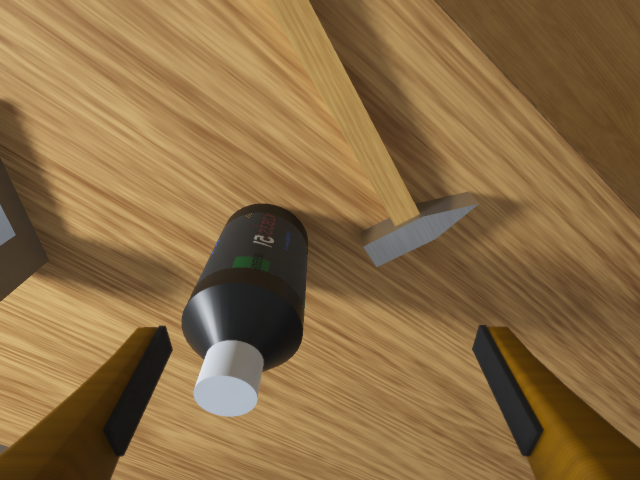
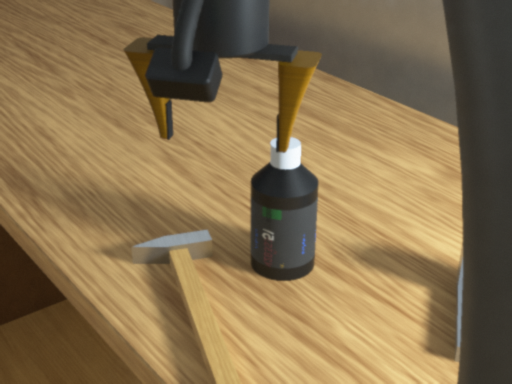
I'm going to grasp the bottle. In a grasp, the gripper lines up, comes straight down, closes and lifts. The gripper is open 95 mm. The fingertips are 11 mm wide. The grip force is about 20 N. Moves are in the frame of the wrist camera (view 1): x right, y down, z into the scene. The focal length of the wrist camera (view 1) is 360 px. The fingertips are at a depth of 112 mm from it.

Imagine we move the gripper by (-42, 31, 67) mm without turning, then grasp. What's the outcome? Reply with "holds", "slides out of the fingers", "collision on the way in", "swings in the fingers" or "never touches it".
holds
